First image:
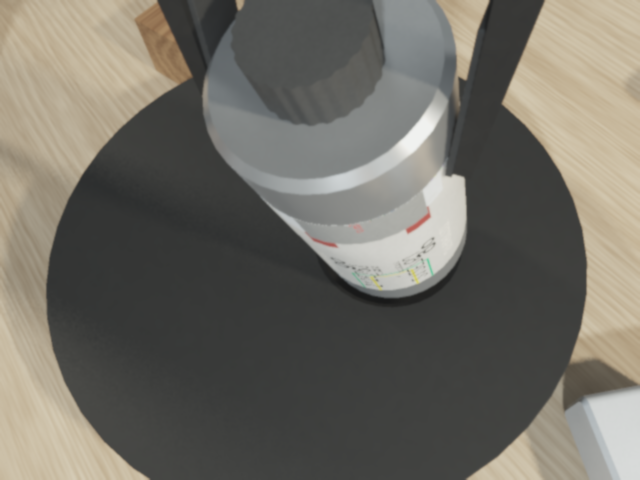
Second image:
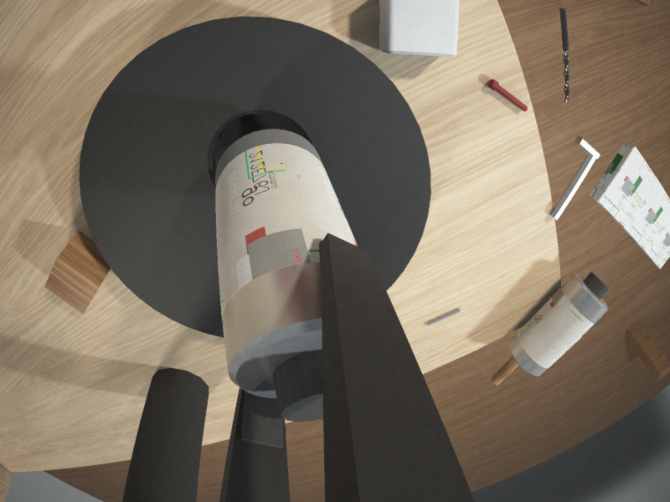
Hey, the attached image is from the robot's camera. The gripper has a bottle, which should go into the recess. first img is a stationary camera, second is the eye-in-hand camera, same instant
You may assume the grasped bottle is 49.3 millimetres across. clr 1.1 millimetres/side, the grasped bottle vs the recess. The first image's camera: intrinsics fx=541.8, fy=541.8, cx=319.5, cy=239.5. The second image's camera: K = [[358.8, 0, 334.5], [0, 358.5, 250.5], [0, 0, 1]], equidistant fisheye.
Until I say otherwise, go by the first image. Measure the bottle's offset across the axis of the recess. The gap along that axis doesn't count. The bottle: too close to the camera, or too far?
Too close
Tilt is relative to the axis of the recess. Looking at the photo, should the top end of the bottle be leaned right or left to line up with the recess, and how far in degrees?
Right, 10°
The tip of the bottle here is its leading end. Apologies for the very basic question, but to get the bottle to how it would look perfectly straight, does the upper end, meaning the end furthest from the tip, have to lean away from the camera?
Yes
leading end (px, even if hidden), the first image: [393, 229]
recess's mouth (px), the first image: [387, 239]
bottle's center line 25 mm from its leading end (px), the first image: [381, 203]
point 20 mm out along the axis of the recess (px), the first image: [390, 210]
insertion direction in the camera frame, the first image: [0.07, 0.50, 0.87]
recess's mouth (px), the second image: [260, 163]
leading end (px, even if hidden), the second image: [268, 174]
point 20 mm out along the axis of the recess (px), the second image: [256, 178]
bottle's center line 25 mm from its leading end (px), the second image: [275, 208]
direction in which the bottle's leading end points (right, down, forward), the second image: [-0.26, -0.72, 0.64]
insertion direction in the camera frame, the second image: [-0.09, -0.56, 0.82]
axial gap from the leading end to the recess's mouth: 16.1 mm
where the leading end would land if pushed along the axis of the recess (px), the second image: [271, 162]
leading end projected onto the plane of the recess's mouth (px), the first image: [391, 251]
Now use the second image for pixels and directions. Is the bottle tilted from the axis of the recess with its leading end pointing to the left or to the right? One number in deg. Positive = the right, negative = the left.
-13
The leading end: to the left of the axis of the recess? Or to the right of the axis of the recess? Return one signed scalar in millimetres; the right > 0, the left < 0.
+5.0
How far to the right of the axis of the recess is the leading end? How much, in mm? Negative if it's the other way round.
+5.0
